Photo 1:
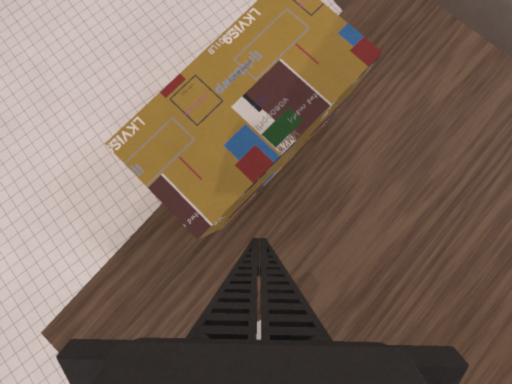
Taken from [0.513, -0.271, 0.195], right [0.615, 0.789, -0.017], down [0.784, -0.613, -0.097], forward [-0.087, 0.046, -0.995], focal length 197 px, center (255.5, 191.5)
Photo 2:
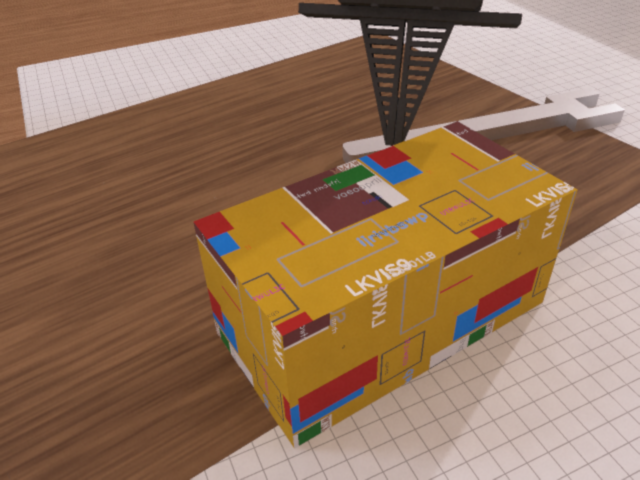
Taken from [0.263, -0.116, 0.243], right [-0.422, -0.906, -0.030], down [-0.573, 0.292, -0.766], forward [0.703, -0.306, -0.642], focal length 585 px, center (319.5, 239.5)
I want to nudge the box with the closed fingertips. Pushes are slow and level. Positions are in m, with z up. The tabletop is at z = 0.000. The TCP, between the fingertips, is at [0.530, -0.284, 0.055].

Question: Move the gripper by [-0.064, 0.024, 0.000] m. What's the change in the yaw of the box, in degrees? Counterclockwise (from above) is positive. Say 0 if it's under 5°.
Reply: -17

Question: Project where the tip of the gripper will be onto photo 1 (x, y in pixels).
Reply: [231, 150]

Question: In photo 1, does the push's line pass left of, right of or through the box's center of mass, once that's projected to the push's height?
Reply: Left of it
